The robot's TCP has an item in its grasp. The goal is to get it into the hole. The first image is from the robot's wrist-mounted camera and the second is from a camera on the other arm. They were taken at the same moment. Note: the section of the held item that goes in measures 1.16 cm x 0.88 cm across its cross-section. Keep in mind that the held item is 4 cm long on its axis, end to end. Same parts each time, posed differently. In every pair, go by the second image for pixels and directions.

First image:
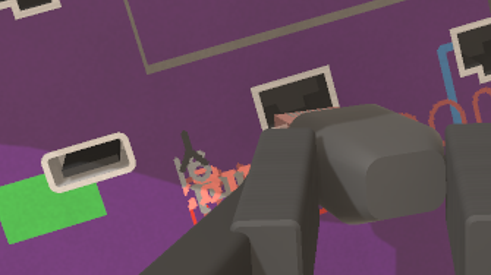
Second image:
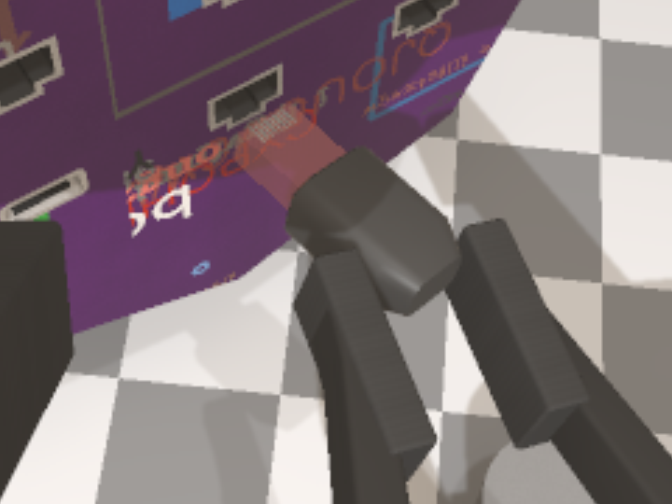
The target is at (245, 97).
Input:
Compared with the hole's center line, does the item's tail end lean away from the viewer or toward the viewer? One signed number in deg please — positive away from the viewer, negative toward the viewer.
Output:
3
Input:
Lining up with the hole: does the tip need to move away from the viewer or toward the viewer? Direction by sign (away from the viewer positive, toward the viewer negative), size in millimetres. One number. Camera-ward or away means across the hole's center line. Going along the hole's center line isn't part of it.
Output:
-4
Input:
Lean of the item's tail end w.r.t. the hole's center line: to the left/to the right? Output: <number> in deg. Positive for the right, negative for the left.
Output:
11
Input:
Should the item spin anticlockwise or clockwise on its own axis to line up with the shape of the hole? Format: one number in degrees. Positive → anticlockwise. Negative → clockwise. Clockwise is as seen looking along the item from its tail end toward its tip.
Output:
12
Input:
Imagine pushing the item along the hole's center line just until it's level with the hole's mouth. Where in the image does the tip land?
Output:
(246, 111)
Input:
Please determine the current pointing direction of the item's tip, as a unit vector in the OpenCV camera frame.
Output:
[-0.71, -0.62, 0.35]

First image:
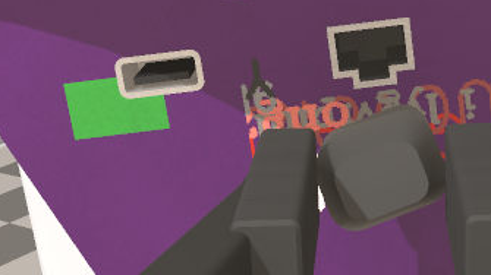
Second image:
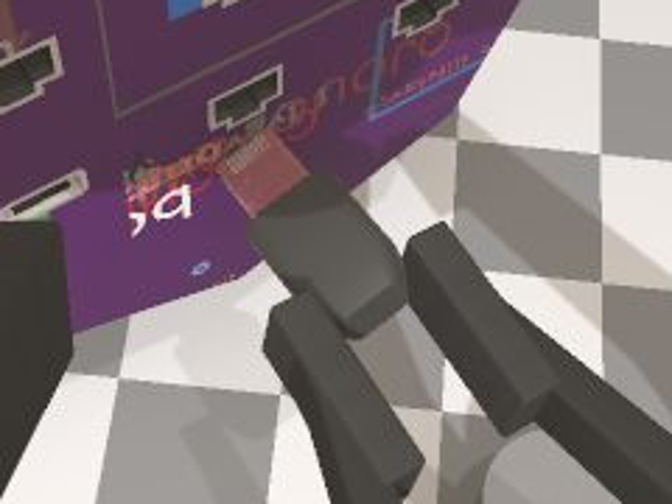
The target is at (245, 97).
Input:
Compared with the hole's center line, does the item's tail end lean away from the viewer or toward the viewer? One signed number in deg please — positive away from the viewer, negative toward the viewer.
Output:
-10
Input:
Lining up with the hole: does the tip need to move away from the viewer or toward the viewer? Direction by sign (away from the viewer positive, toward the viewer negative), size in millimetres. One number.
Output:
-16
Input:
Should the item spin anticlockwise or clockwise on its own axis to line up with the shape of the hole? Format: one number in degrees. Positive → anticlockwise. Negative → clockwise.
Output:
-14
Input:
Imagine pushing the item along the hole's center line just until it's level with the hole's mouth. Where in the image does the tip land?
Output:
(244, 152)
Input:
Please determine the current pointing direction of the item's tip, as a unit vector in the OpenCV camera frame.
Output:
[-0.56, -0.61, 0.56]

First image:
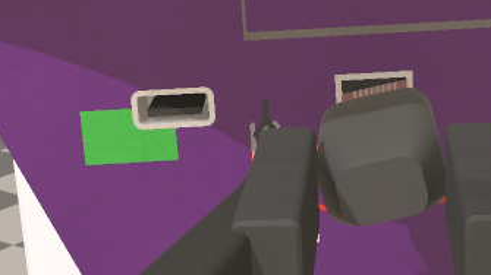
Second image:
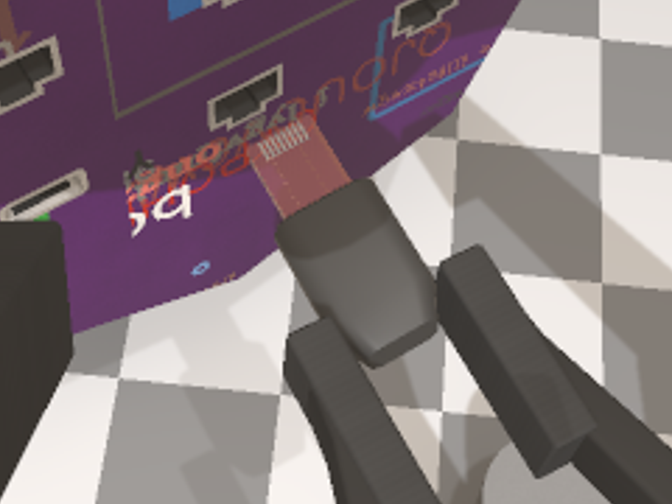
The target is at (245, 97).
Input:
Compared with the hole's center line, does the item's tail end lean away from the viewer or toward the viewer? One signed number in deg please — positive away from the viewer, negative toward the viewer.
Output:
0
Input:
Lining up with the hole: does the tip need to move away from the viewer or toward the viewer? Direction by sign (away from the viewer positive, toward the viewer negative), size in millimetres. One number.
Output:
1
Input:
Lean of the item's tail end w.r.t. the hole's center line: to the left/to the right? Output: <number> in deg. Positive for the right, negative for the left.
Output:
-5
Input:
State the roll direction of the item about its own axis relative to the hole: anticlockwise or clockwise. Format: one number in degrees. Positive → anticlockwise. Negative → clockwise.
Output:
12
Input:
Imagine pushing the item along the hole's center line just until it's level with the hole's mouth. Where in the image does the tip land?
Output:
(245, 92)
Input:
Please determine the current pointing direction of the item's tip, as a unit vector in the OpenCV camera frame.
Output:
[-0.49, -0.77, 0.41]
